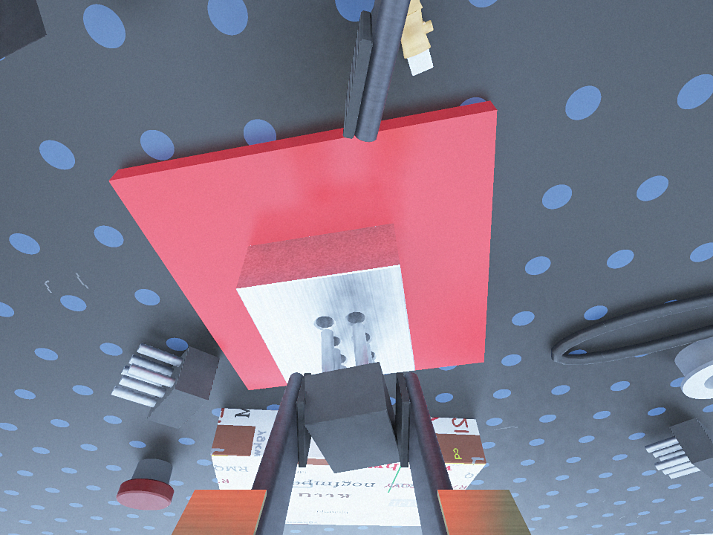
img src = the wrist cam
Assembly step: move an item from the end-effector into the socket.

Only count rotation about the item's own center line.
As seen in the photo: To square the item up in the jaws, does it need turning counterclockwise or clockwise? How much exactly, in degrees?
clockwise, 12°
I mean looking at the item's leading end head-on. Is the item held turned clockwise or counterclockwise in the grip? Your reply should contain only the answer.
clockwise
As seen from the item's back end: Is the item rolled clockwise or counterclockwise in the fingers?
counterclockwise
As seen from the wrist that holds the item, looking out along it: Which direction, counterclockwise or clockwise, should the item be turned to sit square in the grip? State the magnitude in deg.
clockwise, 12°
